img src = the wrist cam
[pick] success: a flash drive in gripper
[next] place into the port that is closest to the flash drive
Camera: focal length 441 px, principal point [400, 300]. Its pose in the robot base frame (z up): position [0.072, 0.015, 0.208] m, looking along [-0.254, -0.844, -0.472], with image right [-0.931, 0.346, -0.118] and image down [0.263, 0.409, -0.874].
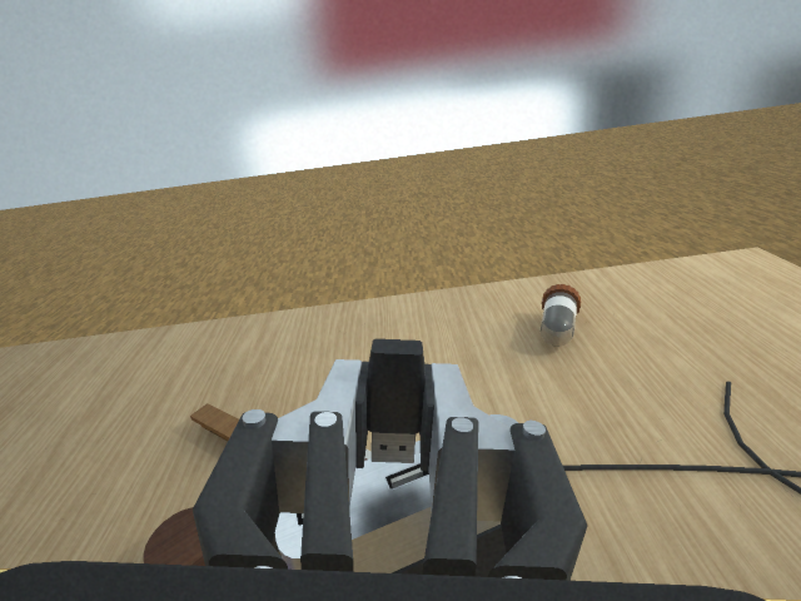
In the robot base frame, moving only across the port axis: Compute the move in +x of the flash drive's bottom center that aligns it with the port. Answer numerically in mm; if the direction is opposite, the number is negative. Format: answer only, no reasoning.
-3
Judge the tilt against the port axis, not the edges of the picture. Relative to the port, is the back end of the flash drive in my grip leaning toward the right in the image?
Yes
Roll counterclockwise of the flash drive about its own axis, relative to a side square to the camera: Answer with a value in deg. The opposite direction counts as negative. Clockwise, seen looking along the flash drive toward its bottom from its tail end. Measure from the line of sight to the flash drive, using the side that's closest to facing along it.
0
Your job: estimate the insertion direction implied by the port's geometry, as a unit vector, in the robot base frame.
[0.00, 0.00, -1.00]
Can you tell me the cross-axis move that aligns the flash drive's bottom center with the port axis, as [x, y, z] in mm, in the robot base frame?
[-3.1, 1.3, 0.0]
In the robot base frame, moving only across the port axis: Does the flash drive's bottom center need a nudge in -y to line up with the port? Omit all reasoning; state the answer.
no
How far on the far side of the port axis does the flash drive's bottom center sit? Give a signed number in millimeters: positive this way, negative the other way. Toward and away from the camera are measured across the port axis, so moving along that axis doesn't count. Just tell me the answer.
1
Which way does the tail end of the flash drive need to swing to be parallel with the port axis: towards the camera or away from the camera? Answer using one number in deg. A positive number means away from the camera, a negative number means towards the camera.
-2
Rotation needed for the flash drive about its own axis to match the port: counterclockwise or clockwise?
counterclockwise
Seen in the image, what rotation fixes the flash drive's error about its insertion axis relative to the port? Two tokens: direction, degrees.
anticlockwise 21
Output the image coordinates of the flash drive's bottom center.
[392, 457]
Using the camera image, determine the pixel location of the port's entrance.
[407, 475]
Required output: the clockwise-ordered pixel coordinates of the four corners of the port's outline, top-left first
[385, 477], [423, 462], [430, 474], [390, 489]
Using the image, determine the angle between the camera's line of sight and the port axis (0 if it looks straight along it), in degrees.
40°
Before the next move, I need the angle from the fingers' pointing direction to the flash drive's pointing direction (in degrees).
90°
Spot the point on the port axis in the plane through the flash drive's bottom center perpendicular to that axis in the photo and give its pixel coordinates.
[404, 456]
